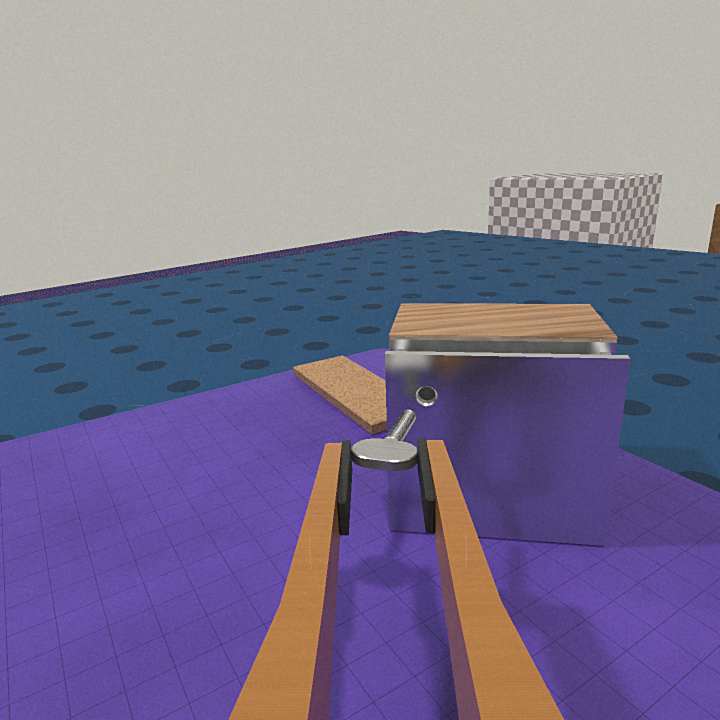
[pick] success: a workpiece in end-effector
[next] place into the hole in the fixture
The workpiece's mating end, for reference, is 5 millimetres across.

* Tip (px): [408, 416]
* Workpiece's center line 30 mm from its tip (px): [382, 456]
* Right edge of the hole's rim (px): [435, 397]
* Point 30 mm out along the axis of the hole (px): [420, 438]
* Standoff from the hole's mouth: 9.1 mm
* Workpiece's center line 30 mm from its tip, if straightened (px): [399, 464]
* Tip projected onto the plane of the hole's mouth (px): [411, 404]

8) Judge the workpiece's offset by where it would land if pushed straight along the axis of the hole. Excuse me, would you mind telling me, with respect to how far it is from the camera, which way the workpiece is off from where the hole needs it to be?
Too far from the camera

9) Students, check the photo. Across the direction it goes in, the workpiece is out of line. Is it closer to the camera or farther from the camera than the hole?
Farther

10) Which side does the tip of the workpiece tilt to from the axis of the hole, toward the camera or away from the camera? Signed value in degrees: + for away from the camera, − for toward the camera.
2.7

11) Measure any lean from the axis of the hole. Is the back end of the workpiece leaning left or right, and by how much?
Left, 9.3°

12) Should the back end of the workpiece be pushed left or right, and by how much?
Right, 9.3°
